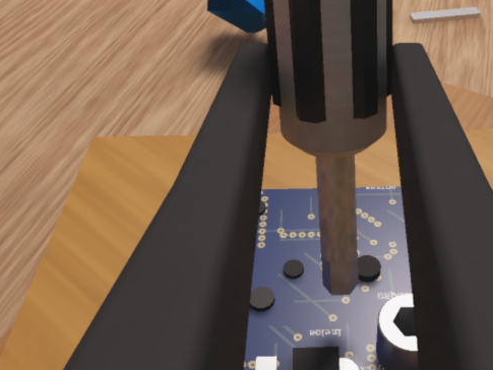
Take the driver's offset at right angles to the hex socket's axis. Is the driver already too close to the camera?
No
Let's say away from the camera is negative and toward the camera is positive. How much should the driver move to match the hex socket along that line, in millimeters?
+7 mm
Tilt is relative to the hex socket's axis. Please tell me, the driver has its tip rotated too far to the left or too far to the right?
Too far to the right.
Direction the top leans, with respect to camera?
Away from the camera.
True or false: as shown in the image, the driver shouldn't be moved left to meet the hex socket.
True
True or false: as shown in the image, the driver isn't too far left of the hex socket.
False
